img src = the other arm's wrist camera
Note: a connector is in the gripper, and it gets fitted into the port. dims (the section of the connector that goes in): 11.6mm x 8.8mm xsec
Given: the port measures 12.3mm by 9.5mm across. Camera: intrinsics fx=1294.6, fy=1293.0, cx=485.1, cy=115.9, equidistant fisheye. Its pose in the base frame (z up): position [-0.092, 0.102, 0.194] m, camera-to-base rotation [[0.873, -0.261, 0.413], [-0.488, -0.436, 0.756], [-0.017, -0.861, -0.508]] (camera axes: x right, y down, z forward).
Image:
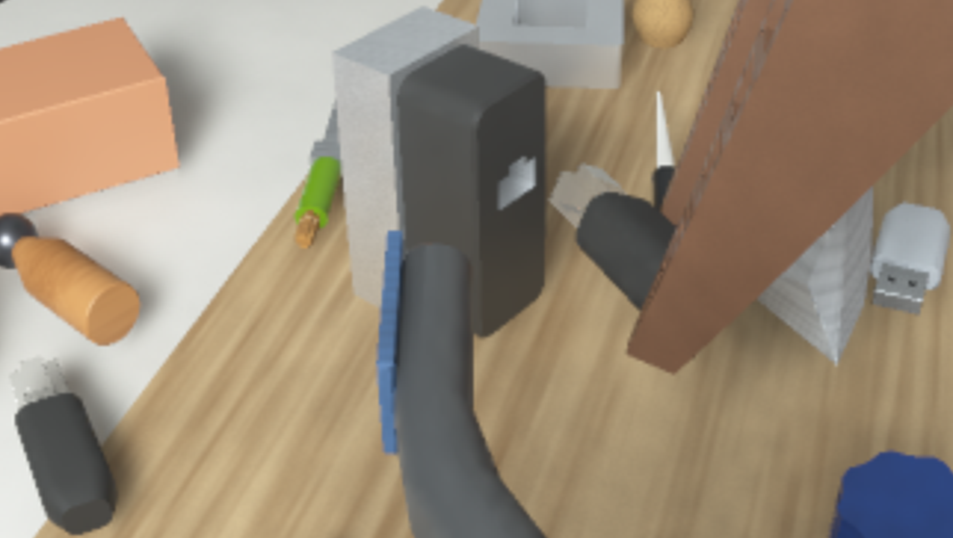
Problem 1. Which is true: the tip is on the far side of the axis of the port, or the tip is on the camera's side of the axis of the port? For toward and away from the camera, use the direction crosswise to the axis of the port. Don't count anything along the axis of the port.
camera's side

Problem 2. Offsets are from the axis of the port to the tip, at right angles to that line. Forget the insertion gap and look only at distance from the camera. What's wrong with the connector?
Too close to the camera.

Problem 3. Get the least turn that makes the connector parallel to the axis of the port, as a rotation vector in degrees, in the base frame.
[6, 2, 28]

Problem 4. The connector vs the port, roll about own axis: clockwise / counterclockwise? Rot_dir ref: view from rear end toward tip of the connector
clockwise

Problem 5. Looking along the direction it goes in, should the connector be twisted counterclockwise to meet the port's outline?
Yes.
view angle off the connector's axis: 37°
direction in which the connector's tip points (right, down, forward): [-0.37, -0.37, 0.85]
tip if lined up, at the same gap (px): (603, 221)

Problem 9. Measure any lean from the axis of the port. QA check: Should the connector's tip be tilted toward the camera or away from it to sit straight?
The tip should be tilted 26° toward the camera.

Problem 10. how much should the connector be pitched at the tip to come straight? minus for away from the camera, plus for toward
+26°

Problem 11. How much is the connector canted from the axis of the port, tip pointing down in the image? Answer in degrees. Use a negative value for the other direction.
-13

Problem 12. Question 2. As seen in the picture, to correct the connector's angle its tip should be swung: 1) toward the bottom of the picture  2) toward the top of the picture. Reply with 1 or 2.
1
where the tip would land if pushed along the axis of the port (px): (490, 152)
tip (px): (579, 190)
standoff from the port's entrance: 22.9 mm
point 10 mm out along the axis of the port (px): (553, 200)

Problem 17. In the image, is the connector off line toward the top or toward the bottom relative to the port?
Toward the top

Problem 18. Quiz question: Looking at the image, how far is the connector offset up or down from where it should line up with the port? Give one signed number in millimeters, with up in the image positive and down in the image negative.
+3.9 mm

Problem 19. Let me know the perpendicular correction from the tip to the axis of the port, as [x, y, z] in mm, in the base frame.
[8.2, 3.1, -12.4]
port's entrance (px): (517, 183)
